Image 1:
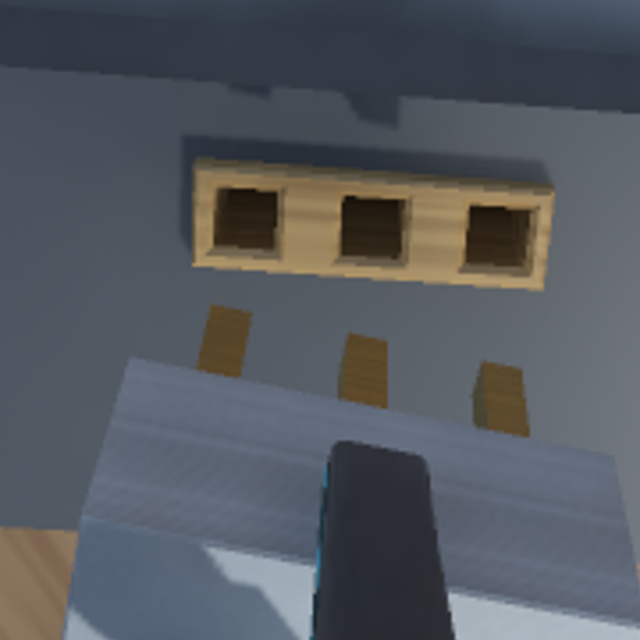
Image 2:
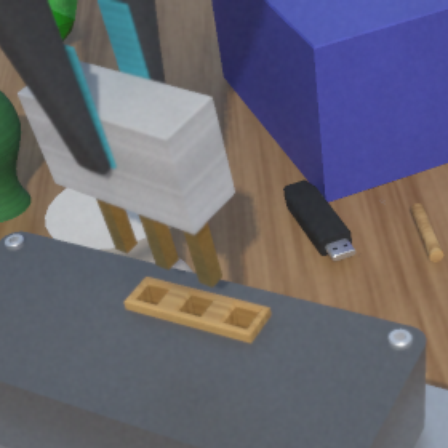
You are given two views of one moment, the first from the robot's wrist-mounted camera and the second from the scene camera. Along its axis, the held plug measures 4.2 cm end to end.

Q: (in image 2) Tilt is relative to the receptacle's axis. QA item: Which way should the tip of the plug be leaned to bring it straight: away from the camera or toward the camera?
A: The tip should be leaned 4° toward the camera.

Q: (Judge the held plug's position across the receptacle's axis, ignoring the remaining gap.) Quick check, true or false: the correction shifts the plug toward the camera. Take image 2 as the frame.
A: False

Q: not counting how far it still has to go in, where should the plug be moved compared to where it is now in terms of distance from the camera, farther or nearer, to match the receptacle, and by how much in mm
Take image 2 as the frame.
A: farther, 4.5 mm

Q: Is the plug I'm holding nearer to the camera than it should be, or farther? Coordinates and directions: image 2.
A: It's nearer than it should be.

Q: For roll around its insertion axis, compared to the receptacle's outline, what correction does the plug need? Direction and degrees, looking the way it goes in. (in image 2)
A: Counterclockwise 9°

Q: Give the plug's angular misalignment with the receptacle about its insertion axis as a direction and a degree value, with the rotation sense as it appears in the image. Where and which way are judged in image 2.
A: clockwise 9 deg

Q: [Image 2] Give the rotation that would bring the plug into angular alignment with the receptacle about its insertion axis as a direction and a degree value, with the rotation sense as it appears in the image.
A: anticlockwise 9 deg

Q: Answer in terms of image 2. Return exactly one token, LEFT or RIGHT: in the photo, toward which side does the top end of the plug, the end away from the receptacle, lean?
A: LEFT

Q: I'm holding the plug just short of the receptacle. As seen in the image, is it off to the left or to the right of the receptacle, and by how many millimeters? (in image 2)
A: To the left, 4.0 mm

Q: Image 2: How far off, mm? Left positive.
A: 4.0 mm

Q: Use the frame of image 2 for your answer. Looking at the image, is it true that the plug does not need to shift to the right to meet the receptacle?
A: No
